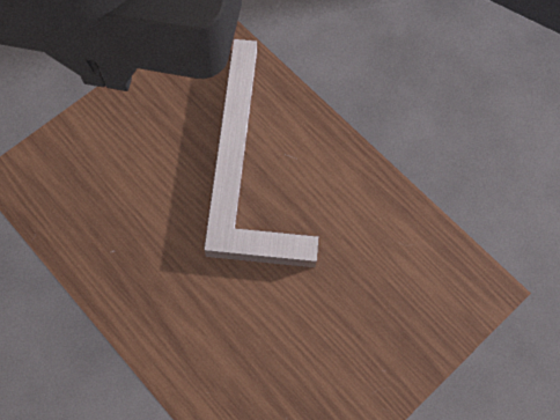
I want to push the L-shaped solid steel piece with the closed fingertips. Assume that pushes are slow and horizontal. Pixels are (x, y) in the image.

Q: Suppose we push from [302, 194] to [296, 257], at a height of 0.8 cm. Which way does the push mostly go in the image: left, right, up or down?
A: down

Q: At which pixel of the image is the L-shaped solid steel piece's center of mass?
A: [242, 169]

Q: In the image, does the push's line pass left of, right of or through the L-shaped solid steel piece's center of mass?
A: Right of it

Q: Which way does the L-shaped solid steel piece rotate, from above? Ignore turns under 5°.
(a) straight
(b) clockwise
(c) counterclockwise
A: b
